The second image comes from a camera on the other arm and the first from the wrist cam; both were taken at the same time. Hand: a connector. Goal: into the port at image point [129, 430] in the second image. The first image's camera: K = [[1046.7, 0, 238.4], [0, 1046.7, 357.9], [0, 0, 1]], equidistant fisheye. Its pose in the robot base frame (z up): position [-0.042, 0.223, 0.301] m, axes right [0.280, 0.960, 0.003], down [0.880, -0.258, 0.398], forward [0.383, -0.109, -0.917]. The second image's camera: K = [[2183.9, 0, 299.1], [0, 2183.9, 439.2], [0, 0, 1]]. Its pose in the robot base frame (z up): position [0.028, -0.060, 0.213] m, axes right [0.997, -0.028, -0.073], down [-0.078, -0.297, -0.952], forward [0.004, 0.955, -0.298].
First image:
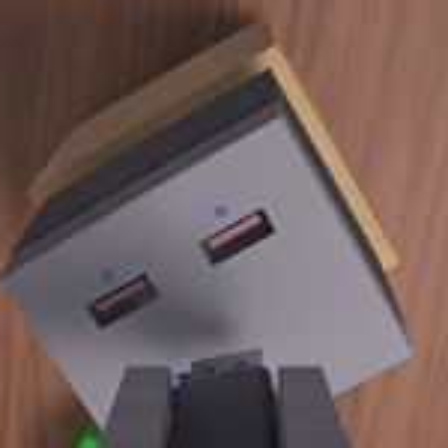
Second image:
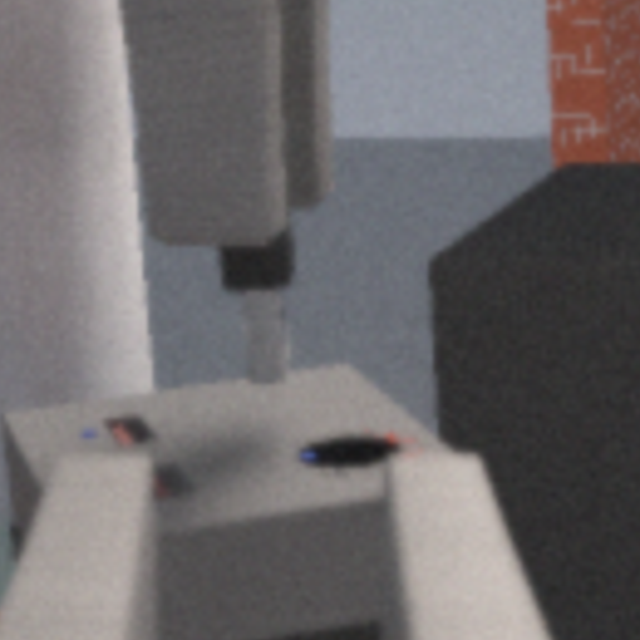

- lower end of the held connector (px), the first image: [229, 366]
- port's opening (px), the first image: [237, 237]
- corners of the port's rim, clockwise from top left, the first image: [197, 243], [262, 207], [276, 231], [212, 267]
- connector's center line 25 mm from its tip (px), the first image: [225, 432]
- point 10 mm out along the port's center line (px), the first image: [237, 255]
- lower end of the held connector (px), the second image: [270, 369]
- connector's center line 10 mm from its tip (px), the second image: [262, 292]
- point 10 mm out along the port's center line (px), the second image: [122, 355]
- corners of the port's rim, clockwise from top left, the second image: [101, 420], [139, 414], [158, 440], [119, 446]
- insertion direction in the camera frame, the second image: [0.07, 0.95, 0.30]
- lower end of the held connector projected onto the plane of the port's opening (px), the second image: [275, 434]
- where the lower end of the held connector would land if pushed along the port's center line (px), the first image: [229, 346]

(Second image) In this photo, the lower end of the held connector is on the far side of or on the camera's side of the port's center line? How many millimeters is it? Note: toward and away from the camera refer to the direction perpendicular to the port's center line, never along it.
camera's side, 8 mm

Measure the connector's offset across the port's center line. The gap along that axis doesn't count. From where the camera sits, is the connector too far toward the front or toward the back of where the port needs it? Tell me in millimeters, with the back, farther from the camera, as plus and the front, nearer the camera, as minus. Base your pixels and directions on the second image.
-8 mm

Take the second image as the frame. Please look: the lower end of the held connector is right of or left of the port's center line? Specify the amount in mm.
right, 18 mm

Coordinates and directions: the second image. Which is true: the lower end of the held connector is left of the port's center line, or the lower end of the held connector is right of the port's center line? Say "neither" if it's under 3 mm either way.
right

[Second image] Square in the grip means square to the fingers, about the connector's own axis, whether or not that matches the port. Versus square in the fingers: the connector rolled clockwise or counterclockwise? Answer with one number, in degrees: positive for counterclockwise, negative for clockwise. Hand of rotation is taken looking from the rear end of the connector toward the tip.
13

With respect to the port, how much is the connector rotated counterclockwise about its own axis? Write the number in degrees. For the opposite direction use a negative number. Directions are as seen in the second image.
-17

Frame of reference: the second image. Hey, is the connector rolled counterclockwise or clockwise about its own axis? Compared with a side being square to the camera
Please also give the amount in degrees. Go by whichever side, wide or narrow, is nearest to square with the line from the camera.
clockwise, 4 deg

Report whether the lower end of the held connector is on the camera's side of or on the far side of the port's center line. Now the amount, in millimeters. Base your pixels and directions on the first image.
far side, 20 mm

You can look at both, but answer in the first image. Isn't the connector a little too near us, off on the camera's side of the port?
No
